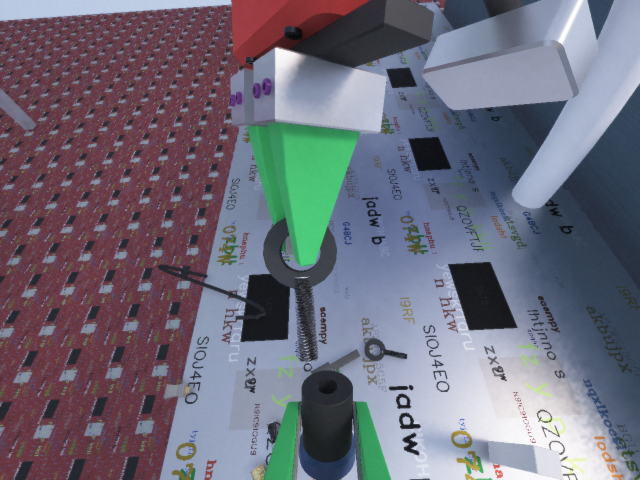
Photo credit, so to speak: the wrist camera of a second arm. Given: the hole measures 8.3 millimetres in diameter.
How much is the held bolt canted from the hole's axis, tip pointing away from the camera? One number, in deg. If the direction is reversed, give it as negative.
-8

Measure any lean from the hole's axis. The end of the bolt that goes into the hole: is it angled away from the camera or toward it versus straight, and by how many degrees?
Toward the camera, 8°

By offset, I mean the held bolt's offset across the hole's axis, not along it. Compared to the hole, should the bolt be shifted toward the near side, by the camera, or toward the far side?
Toward the near side, 2.5 mm.

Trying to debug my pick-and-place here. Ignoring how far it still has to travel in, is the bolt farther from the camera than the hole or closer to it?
Farther

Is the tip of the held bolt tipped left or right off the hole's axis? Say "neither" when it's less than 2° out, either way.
right
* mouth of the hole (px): (327, 386)
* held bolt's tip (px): (308, 358)
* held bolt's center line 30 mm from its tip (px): (303, 284)
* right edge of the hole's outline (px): (337, 386)
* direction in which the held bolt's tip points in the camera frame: [0.07, 1.00, 0.04]
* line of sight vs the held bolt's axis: 65°
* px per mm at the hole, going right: 2.5
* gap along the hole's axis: 0.0108 m
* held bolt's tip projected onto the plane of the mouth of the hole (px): (309, 382)
